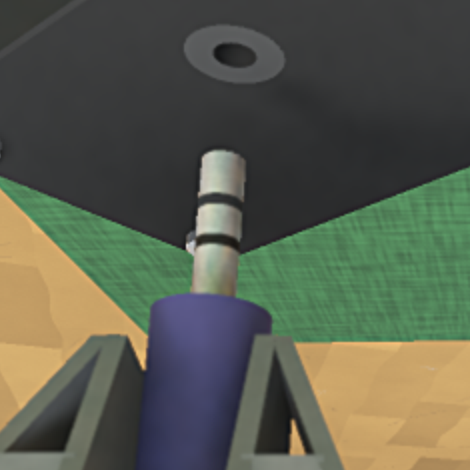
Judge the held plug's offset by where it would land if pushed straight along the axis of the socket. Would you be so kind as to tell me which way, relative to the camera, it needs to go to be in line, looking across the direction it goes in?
Away from the camera
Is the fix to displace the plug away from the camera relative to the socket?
Yes
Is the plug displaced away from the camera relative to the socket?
No
